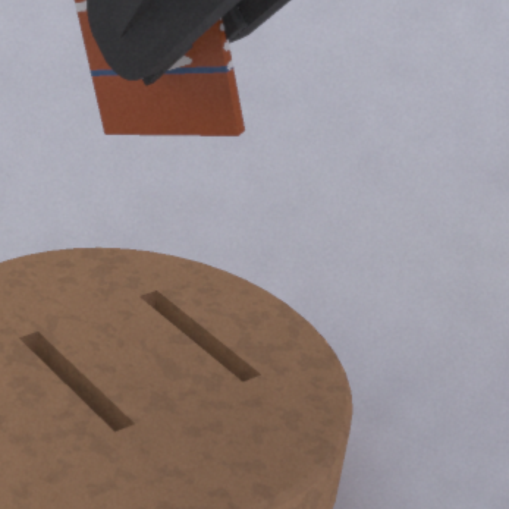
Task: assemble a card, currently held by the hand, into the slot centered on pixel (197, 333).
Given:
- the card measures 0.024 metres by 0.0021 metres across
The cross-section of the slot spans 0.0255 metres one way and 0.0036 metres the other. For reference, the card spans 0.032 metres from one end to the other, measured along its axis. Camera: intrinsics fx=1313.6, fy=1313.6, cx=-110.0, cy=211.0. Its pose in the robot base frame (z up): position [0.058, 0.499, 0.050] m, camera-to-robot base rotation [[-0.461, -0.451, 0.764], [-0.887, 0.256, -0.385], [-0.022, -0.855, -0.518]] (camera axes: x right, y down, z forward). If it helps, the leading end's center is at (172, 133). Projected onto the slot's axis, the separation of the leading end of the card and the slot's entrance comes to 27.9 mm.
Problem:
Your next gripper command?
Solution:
Tilt the card's rear end 16° to the right and 7° nearer to the camera, pivoting on its leading end. Turn it 22° clockwise, as seen from its rear end. Move the card 0.72 cm to the right and 1.30 cm nearer to the camera. Then slide it straight in.
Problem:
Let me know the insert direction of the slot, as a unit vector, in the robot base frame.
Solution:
[0.00, 0.00, -1.00]
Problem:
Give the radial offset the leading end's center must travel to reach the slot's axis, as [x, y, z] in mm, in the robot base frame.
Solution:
[-14.5, 3.3, 0.0]
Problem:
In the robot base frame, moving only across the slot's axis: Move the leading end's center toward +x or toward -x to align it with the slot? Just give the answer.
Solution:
-x
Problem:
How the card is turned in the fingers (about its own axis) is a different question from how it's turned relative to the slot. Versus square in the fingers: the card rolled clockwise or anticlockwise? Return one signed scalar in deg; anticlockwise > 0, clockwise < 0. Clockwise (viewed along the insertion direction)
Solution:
25
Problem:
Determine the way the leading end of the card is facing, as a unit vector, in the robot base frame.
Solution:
[-0.27, -0.13, -0.95]
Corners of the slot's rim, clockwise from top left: (139, 296), (156, 290), (261, 374), (242, 382)
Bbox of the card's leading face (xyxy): [104, 130, 245, 137]
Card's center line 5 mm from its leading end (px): (166, 103)
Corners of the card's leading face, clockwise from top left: (104, 135), (111, 130), (245, 131), (238, 137)
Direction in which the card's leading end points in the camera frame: [0.26, 0.90, 0.34]
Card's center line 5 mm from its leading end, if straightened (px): (175, 104)
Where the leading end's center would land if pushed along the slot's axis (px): (157, 282)
